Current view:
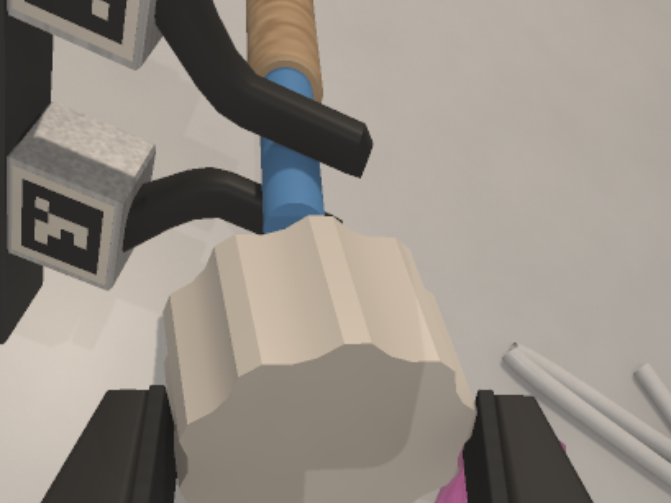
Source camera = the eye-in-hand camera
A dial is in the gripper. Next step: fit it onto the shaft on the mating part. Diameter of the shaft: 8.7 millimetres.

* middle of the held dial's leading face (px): [300, 336]
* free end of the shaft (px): [294, 230]
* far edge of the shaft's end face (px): [296, 256]
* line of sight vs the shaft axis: 37°
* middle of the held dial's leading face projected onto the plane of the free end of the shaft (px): [290, 193]
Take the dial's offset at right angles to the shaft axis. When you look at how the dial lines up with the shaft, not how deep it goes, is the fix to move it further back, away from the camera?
Yes
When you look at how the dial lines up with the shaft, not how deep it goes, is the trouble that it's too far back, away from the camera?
No
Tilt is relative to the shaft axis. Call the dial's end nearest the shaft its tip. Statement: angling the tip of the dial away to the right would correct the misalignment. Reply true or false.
true
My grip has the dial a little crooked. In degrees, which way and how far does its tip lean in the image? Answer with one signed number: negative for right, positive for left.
7°
